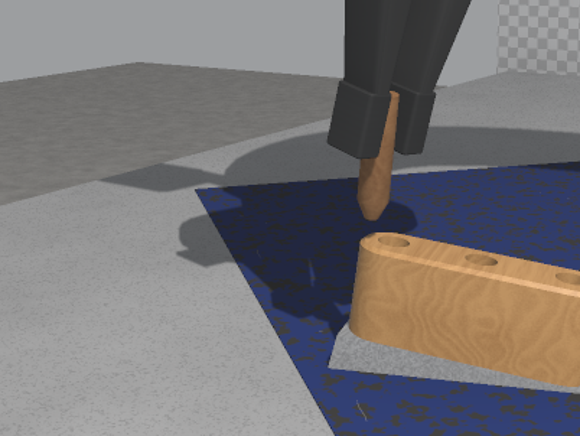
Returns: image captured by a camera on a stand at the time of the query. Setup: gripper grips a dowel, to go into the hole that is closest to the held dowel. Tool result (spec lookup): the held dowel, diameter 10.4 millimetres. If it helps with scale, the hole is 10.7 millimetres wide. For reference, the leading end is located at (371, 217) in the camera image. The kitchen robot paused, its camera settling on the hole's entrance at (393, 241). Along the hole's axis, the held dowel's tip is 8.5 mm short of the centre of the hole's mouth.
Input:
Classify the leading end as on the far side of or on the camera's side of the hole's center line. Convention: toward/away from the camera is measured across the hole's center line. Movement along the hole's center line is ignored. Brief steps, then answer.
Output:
Leading end at (371, 217), hole at (393, 241)
Gap along the axis ≈ 8.5 mm
Pushed straight in, it lands at (367, 242)
Its miss has a component of 4.6 px towards the camera
Scale that way ≈ 0.96 px/mm
Offset = 4.6 / 0.96 = 4.8 mm
=> Camera's side

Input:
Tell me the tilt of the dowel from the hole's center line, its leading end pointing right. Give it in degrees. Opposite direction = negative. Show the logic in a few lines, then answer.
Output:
Leading end at (371, 217)
10 mm back along its center line: (374, 188)
If it were straight, that would be at (375, 188)
The difference has a component of 1.4 px left
At about 3.11 px/mm, that's 1.4 / 3.11 = 0.5 mm
Its rear end leans asin(0.5 / 10) = 3° that way, so its leading end points right
=> 3

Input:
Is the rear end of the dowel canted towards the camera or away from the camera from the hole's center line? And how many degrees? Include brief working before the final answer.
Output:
If it were straight, the dowel would be seen about 73° from end-on
It's seen about 70° from end-on
Its rear end leans 73 - 70 = 3° towards the camera, so its leading end points away from the camera
=> Towards, 3°
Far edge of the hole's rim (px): (394, 236)
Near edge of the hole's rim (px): (393, 246)
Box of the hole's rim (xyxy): [377, 236, 409, 247]
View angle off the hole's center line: 72°
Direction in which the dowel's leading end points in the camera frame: [-0.08, 0.95, 0.32]
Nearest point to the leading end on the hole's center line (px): (397, 217)
